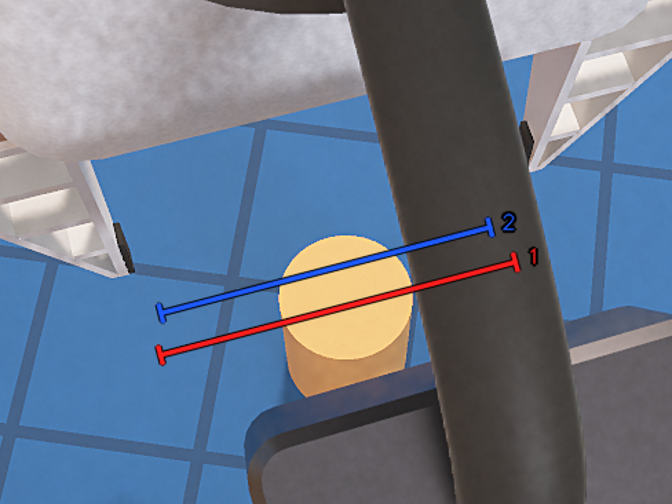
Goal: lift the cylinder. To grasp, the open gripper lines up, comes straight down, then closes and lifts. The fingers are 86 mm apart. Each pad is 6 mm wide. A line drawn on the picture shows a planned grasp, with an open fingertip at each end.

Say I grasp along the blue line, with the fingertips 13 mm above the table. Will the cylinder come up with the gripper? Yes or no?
No
